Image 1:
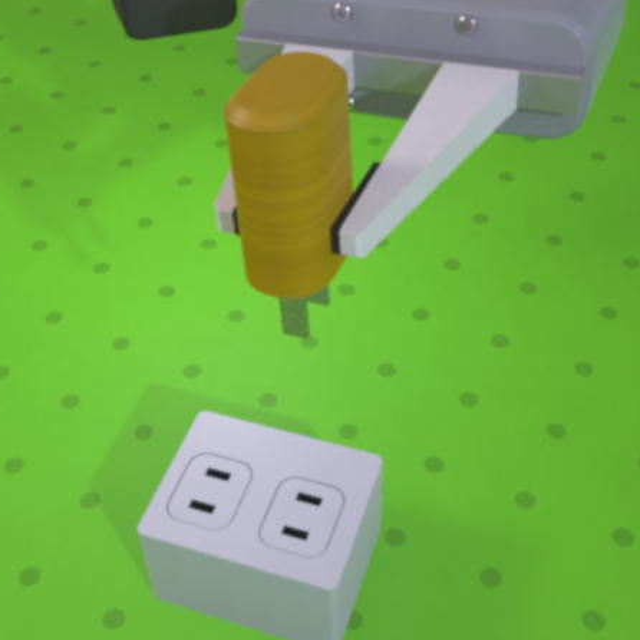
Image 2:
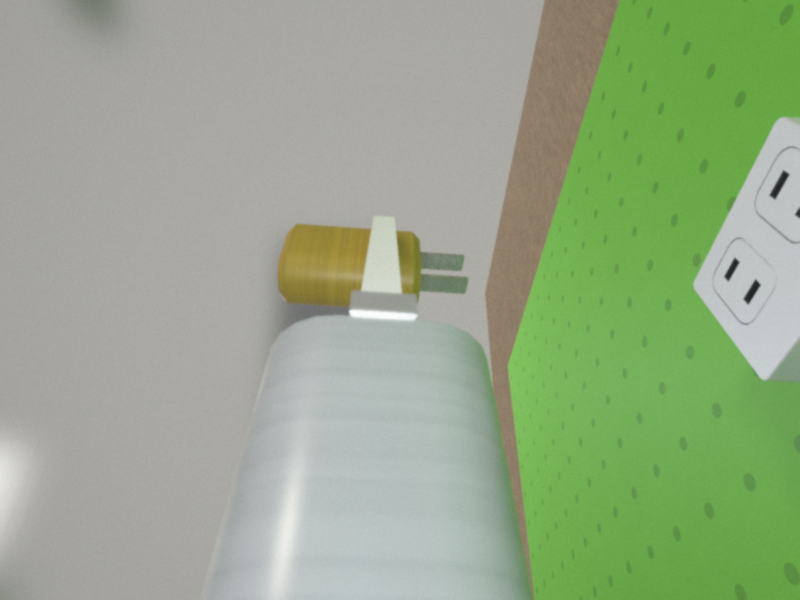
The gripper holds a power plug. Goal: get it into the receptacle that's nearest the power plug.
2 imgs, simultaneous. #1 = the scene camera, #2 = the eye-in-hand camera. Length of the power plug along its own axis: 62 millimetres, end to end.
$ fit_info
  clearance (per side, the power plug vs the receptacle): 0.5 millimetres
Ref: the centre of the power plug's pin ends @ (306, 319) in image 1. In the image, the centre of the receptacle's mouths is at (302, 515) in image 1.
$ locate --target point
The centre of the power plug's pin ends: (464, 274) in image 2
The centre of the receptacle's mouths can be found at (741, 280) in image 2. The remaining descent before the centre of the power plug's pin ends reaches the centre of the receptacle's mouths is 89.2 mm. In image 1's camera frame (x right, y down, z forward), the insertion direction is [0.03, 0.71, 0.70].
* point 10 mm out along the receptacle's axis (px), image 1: (301, 496)
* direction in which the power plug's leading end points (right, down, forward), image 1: [0.07, 0.77, 0.64]
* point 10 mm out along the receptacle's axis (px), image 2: (709, 278)
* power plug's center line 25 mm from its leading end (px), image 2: (393, 269)
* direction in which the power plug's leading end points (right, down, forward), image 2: [1.00, 0.06, 0.05]
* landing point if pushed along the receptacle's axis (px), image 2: (728, 287)
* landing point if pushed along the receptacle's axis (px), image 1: (315, 530)
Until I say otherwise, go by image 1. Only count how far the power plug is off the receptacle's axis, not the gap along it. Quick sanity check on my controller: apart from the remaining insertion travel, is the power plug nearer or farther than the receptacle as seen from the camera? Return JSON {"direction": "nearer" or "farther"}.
{"direction": "nearer"}
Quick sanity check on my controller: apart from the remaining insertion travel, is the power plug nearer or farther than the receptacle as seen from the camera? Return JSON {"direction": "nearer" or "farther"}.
{"direction": "nearer"}
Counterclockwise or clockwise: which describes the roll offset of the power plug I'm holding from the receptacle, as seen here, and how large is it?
Clockwise, 3°.
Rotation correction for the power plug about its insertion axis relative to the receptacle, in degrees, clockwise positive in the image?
-3
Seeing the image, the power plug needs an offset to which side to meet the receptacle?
The left
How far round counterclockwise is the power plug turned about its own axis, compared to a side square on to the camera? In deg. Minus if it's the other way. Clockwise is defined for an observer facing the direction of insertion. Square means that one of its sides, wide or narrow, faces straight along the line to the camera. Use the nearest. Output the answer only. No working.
-26
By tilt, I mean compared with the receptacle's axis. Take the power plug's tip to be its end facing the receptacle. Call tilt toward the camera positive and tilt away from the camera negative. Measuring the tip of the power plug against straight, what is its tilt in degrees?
+5°
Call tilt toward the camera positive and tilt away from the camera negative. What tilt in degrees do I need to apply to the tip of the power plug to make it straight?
-5°
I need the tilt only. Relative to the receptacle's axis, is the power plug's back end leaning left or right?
left
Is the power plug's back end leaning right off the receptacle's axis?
no
